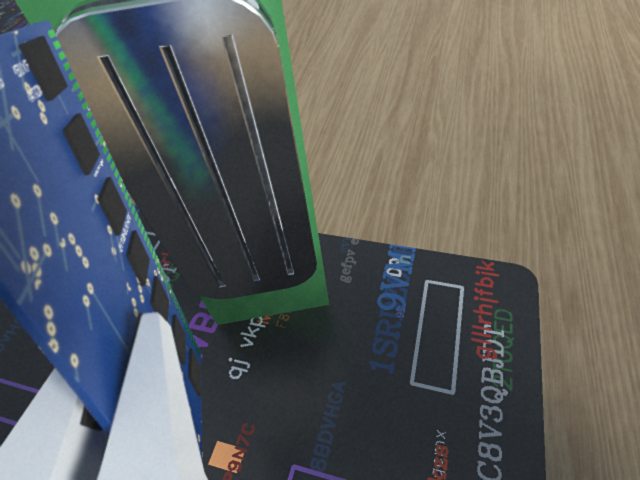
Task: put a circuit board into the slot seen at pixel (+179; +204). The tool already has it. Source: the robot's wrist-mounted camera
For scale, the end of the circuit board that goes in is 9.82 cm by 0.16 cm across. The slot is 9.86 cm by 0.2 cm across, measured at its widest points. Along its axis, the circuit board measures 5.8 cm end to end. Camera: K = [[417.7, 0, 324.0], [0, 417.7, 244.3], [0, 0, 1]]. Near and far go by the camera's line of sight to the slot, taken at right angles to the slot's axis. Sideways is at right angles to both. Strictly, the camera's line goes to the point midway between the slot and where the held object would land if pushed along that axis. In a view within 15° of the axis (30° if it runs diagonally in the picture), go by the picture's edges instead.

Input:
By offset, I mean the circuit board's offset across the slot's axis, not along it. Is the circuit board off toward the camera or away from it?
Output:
toward

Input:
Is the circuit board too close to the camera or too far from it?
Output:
Too close

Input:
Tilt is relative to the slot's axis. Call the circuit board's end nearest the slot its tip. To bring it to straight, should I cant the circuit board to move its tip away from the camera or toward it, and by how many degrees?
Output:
Tip toward the camera, 18°

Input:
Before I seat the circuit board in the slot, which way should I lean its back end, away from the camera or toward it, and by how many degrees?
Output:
Away from the camera, by 18 degrees.

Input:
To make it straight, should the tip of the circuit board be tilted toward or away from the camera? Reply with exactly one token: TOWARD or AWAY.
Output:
TOWARD

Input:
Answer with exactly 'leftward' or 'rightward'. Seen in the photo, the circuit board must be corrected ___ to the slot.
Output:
rightward

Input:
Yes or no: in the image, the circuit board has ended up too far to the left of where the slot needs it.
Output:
Yes

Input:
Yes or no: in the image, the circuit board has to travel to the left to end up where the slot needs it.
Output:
No
